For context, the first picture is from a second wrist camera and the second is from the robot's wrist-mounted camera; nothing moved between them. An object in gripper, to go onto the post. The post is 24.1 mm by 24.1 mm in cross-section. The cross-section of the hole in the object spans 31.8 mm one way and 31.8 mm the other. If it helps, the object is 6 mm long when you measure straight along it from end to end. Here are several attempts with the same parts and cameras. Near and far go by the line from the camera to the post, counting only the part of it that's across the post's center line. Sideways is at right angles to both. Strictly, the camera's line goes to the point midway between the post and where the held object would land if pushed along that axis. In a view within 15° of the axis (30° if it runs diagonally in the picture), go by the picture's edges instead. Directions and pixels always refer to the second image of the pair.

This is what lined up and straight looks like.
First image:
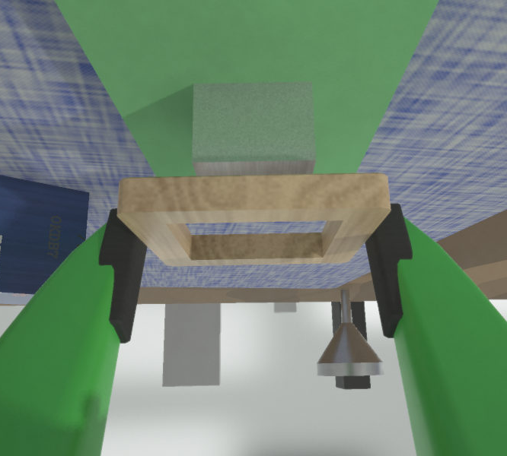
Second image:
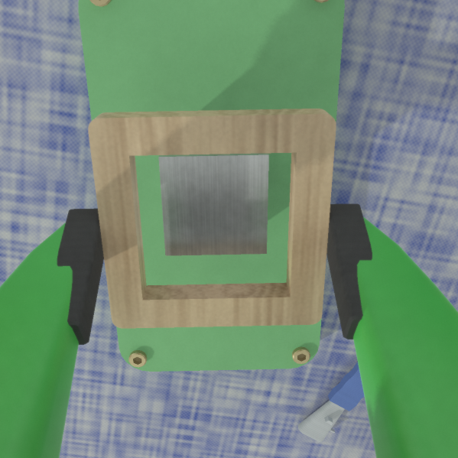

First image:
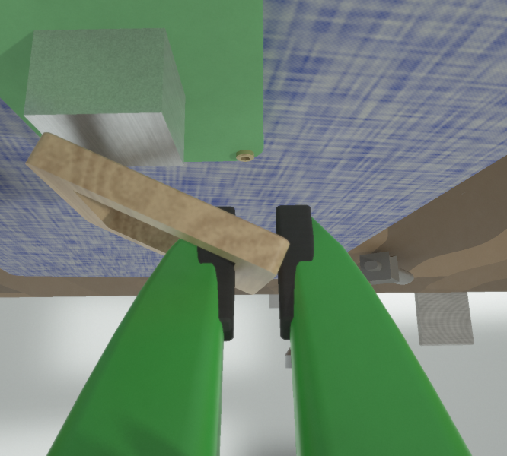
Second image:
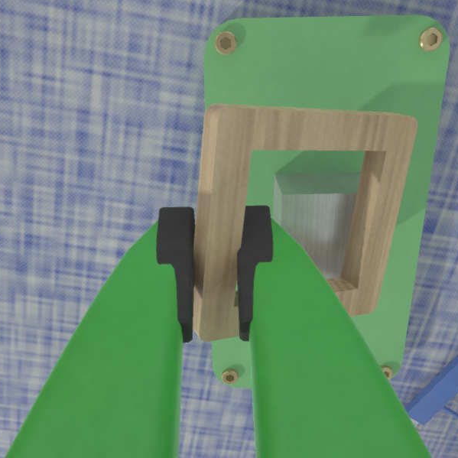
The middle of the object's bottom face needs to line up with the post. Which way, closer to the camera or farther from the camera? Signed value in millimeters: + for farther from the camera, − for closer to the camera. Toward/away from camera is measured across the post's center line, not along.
14.5
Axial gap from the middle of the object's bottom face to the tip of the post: 12.1 mm

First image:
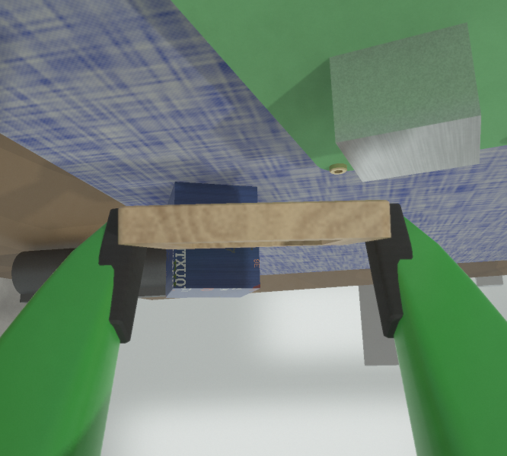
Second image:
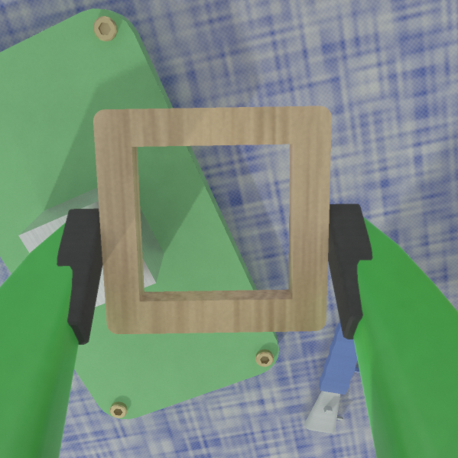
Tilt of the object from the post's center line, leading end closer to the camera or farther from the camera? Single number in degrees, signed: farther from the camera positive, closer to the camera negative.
10
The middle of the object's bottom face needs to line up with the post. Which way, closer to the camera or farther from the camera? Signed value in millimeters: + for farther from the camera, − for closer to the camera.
23.3
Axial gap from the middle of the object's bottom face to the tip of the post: 7.7 mm

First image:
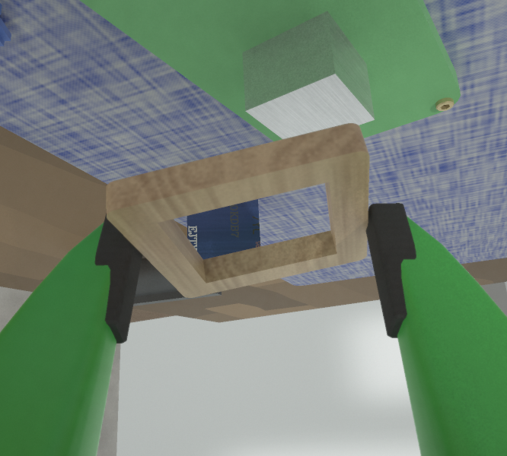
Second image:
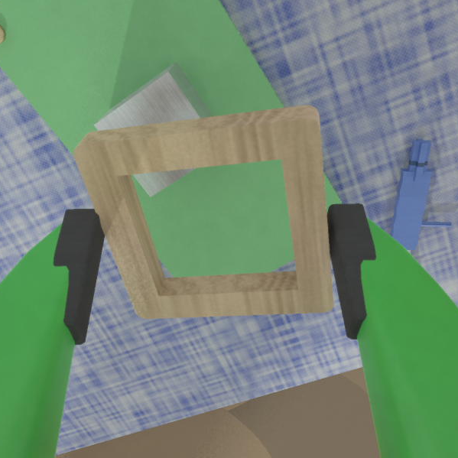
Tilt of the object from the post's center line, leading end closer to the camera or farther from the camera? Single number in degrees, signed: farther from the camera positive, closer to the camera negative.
-11
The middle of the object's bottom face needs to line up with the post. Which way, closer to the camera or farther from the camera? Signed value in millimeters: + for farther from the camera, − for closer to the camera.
-4.3
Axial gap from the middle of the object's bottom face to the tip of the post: 29.2 mm
